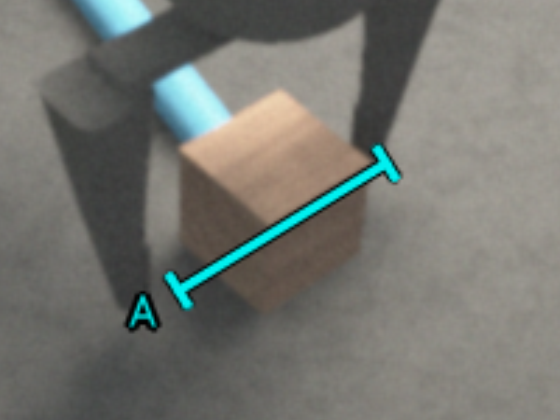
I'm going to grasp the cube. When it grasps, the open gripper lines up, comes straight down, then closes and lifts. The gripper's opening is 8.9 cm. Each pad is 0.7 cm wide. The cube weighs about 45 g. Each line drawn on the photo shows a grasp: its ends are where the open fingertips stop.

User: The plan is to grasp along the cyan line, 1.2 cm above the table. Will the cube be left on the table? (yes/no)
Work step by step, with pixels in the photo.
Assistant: Open fingertips: [178, 290] and [386, 163]
Way in: clear.
The fingers overlap it by 3.0 cm from their tips.
Width at the pads: 4.1 cm
Once gripped, the pads press on it head-on.
Weight: about 45 g
Center of mass: [272, 201], 0.4 cm horizontally from the middle of where it's gripped
The pads can hold that.
Answer: no
